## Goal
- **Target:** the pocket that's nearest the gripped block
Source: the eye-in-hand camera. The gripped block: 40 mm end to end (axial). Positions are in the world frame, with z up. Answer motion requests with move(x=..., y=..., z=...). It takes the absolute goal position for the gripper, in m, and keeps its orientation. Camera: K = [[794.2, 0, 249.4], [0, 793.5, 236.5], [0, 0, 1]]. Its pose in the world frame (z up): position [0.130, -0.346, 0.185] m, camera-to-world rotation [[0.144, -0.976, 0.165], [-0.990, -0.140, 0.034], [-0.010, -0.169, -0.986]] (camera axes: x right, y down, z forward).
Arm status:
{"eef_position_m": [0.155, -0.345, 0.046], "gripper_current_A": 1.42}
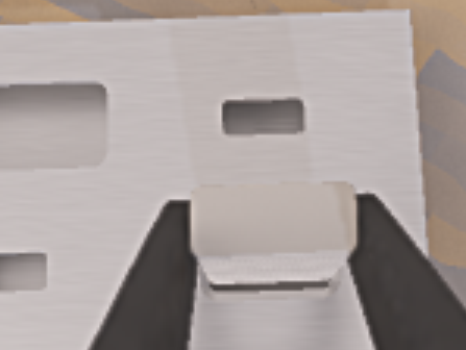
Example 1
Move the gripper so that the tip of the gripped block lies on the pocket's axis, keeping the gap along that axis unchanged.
move(x=0.155, y=-0.345, z=0.046)

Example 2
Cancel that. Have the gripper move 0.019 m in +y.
move(x=0.155, y=-0.326, z=0.046)

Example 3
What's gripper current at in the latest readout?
1.42 A
